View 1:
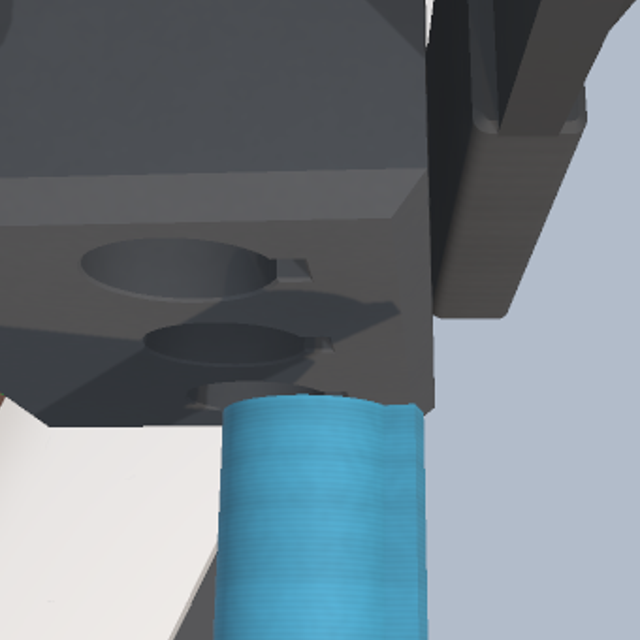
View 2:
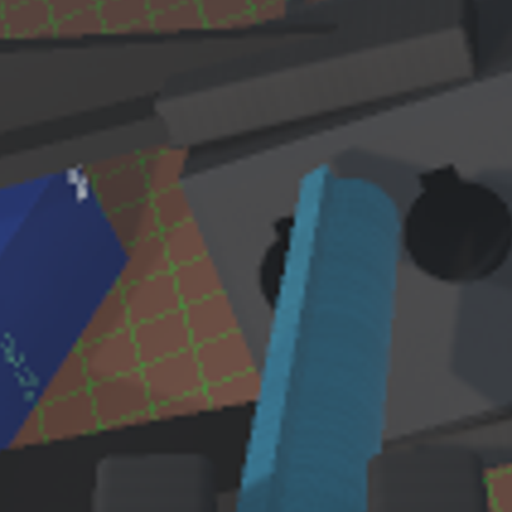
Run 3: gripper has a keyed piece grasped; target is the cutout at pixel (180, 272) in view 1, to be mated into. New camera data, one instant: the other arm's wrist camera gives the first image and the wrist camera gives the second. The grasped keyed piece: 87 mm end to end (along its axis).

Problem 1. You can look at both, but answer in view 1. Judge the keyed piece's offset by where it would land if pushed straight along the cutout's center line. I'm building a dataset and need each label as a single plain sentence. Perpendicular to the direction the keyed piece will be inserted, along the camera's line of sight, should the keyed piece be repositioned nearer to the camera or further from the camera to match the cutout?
It should be repositioned nearer to the camera.
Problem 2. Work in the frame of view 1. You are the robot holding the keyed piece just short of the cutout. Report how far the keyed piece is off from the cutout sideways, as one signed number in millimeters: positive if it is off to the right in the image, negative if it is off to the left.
+8 mm
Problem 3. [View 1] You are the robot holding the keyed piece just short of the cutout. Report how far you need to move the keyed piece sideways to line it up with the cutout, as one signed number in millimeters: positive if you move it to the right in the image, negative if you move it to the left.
-8 mm
